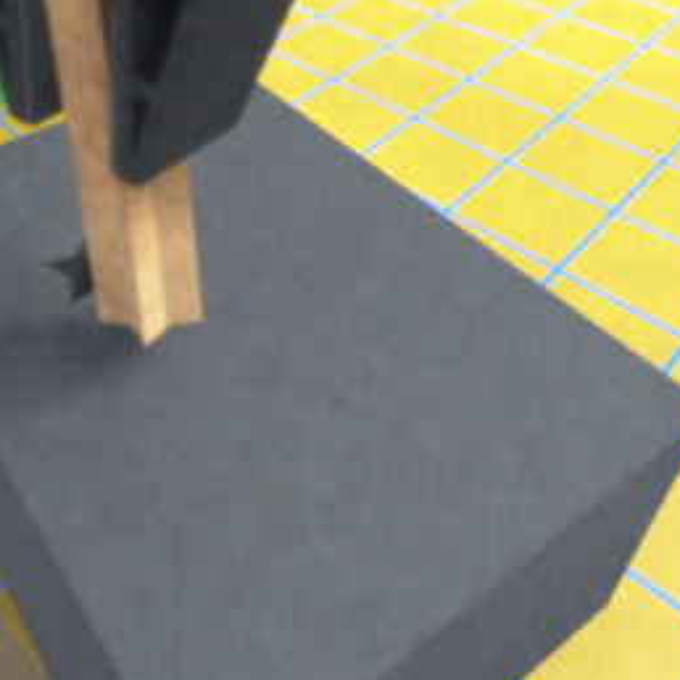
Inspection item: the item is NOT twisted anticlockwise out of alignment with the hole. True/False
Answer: False

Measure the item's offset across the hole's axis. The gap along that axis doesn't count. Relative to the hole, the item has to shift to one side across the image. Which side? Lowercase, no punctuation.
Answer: left

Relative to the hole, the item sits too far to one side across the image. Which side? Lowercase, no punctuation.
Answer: right

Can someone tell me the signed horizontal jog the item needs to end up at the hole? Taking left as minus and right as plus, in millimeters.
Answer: -7 mm

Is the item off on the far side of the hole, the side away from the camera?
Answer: No

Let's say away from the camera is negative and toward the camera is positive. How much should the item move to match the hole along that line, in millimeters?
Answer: -15 mm

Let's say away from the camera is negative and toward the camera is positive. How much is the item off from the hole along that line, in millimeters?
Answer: +15 mm

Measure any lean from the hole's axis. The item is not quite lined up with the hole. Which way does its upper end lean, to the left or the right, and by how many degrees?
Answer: To the left, 4°

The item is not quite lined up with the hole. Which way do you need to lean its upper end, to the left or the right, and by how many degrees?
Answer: To the right, 4°

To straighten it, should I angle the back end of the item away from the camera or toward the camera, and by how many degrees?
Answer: Toward the camera, 8 degrees

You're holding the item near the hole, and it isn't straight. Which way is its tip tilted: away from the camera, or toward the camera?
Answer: toward

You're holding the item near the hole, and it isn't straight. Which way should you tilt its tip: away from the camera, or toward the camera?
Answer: away
